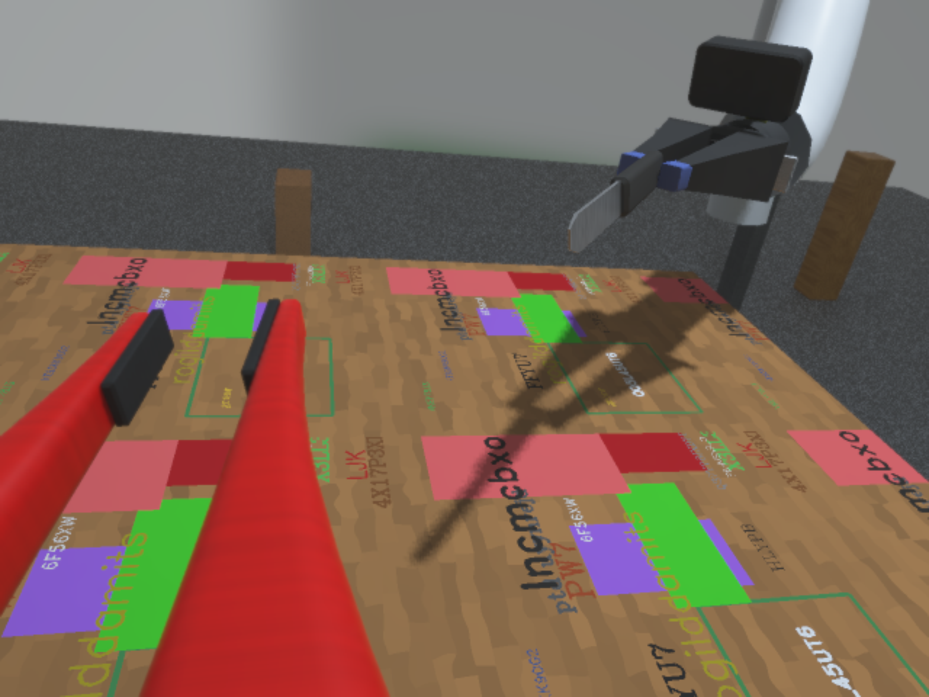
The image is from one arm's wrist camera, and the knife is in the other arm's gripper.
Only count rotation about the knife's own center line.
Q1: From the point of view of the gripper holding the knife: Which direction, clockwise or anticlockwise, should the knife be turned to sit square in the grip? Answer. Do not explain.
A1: anticlockwise

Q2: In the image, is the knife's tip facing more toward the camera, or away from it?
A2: toward

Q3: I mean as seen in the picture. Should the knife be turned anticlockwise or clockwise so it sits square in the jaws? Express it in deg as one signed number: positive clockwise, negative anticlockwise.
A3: 12
